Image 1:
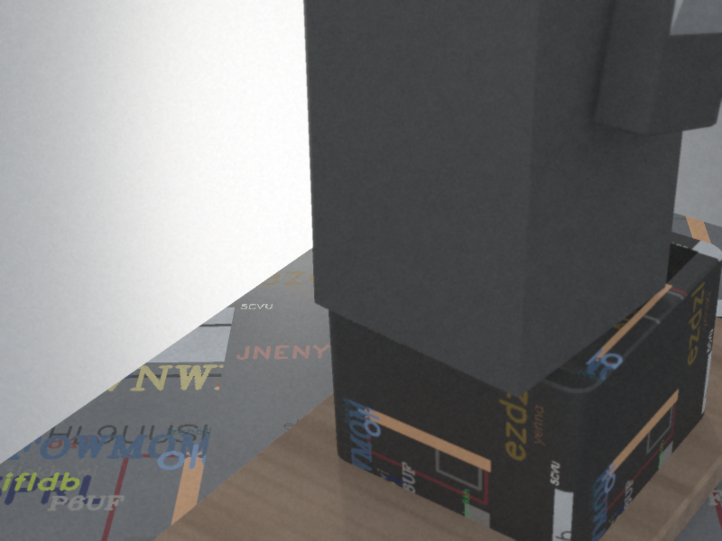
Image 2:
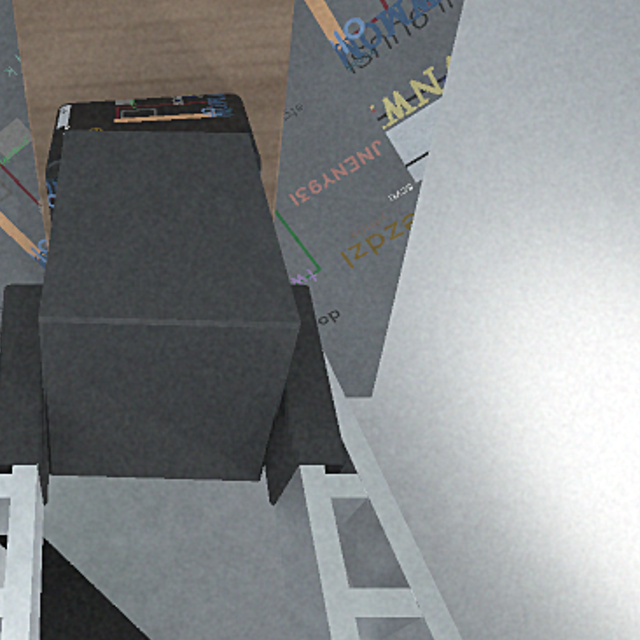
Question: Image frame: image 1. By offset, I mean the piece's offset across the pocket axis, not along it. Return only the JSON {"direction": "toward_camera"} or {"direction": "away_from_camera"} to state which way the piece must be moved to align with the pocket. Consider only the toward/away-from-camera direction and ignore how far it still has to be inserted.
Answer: {"direction": "away_from_camera"}
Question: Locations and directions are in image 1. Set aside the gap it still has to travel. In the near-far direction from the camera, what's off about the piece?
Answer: It's too near the camera.
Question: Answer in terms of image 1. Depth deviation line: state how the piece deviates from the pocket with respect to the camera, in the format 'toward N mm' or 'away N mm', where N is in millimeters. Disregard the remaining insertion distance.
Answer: toward 9.3 mm
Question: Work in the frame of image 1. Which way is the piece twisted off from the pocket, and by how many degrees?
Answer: Clockwise, 5°
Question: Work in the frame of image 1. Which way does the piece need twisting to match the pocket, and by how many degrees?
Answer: Counterclockwise, 5°
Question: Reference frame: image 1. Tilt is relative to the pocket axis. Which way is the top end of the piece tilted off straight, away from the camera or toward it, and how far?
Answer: Away from the camera, 2 degrees
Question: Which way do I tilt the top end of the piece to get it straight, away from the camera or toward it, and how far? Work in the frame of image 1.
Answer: Toward the camera, 2 degrees
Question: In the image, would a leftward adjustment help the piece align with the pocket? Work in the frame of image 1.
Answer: No
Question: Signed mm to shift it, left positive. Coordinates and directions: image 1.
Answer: -5.2 mm
